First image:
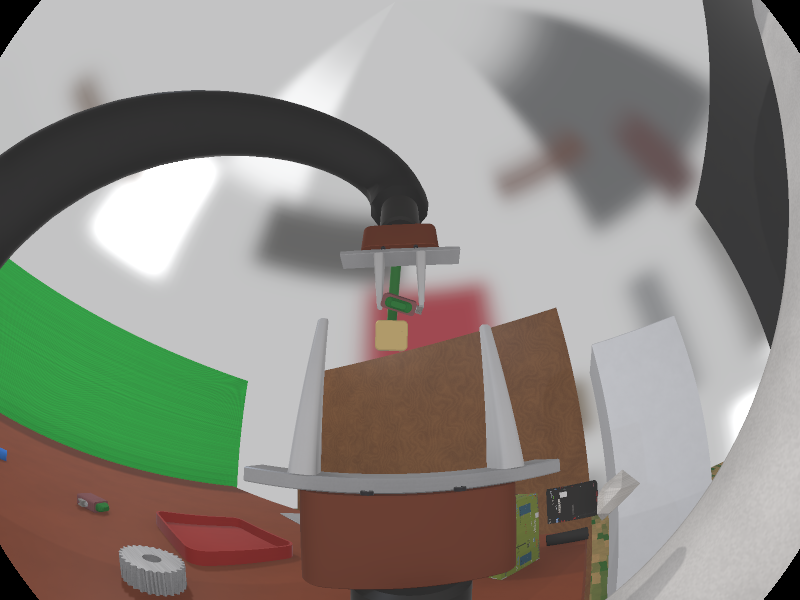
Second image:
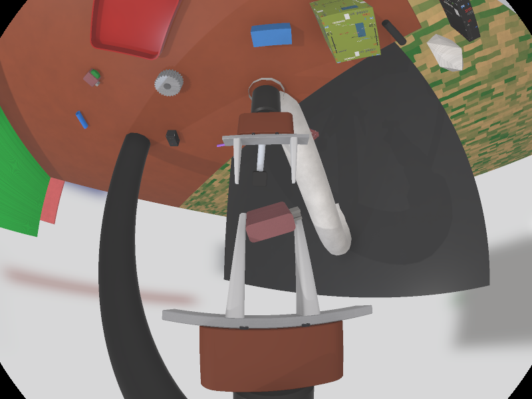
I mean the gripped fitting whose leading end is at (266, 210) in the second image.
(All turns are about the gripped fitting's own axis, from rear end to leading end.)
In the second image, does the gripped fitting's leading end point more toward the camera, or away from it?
away

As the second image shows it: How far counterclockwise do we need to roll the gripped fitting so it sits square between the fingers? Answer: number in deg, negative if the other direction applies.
-20
